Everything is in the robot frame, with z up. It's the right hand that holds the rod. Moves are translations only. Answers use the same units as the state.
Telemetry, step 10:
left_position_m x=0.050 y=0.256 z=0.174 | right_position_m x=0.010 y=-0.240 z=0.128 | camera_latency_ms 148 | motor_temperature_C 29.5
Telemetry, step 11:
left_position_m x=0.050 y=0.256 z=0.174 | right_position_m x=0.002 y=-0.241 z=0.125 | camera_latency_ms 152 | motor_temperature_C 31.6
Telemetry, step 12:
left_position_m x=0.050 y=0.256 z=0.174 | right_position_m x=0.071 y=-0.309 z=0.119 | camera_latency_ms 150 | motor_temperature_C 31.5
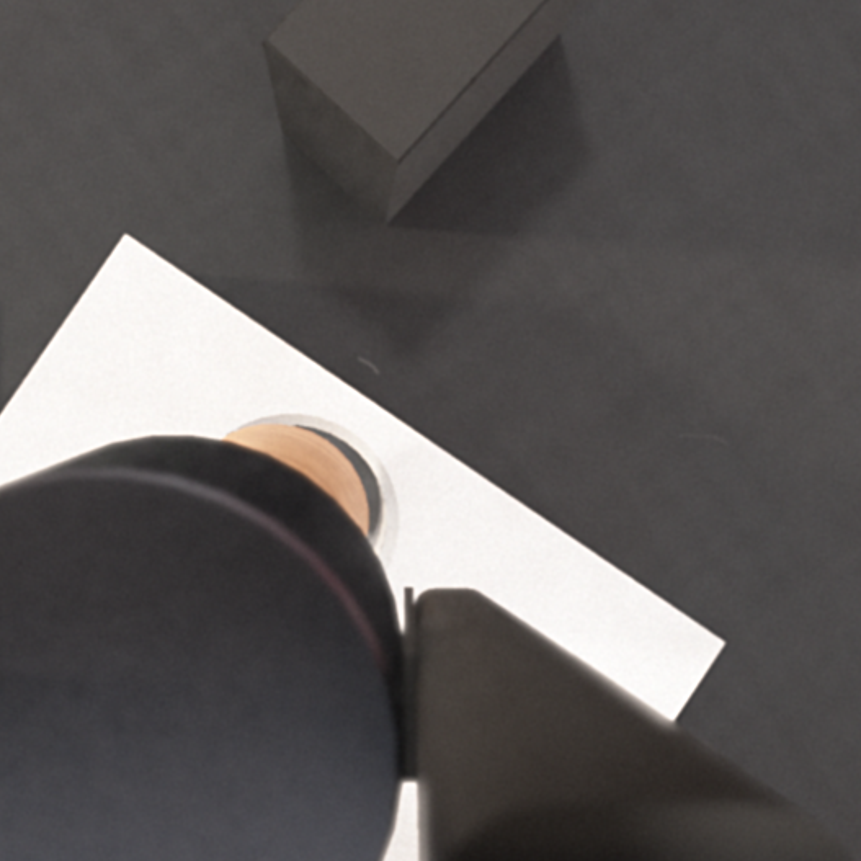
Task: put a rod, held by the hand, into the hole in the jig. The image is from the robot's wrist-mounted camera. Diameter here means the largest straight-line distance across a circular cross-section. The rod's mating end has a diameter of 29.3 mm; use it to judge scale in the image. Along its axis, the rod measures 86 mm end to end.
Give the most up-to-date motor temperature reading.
31.5 C
